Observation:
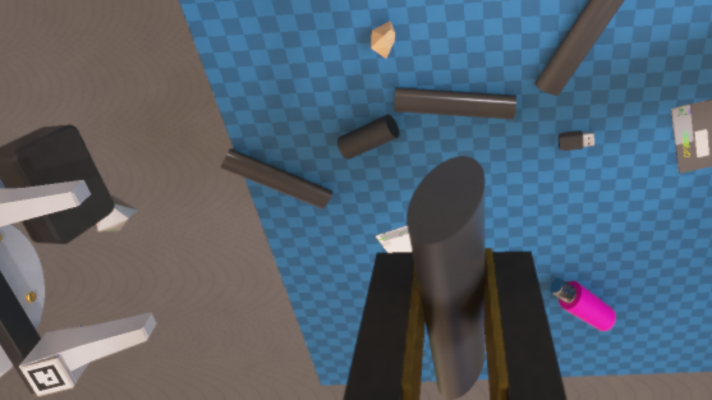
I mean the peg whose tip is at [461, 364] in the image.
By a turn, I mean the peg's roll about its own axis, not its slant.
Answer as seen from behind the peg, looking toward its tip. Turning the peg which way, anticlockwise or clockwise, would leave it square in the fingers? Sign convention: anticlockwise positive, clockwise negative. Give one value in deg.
29

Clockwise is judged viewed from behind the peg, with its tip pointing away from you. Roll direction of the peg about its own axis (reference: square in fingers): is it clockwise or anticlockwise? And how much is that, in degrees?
Clockwise, 29°

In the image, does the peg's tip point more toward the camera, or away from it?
Away

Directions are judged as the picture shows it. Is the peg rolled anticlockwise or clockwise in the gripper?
Clockwise
